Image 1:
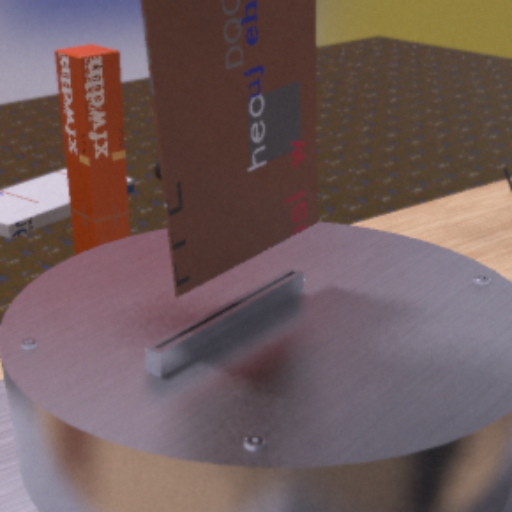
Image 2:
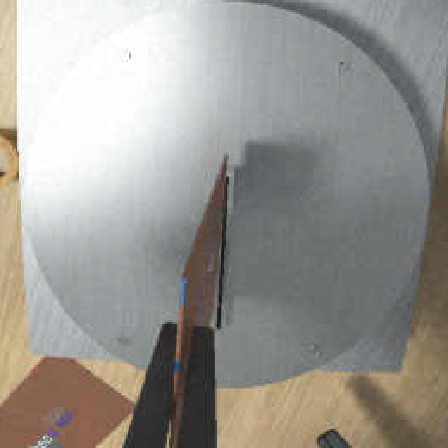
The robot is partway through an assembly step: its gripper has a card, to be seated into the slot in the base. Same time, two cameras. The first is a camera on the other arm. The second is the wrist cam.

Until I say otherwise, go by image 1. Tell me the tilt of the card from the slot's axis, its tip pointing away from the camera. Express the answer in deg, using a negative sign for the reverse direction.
-1

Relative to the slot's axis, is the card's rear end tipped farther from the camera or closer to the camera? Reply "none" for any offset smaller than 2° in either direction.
none

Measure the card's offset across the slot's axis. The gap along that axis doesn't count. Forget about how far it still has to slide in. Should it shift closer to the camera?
Yes

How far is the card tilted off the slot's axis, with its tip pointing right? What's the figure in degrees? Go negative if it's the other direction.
+5

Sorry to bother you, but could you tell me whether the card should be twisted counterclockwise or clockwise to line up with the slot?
Counterclockwise

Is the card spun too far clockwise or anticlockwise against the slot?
clockwise

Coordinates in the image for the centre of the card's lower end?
[251, 257]

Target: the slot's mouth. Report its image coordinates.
[230, 307]

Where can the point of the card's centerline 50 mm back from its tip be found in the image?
[238, 27]

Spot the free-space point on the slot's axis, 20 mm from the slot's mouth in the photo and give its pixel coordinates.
[232, 226]

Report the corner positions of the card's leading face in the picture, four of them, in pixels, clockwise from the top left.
[179, 294], [311, 224], [314, 225], [182, 295]

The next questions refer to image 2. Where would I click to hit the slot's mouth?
[222, 256]

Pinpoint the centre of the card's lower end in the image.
[219, 237]

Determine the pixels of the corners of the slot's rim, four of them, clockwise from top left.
[224, 179], [229, 179], [220, 326], [216, 326]

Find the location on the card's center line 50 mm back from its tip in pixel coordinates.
[198, 314]

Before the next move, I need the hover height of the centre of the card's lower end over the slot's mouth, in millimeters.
9.0 mm

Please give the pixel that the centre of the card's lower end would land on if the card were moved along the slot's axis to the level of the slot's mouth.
[219, 227]

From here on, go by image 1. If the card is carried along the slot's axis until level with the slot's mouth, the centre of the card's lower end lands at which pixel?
[249, 292]
